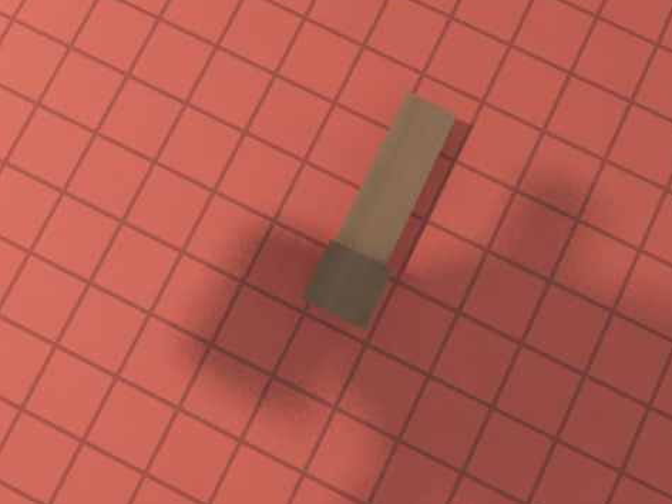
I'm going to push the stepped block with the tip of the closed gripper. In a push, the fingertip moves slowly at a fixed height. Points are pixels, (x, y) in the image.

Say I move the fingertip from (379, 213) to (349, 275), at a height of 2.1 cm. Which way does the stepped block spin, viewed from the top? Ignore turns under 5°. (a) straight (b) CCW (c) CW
a
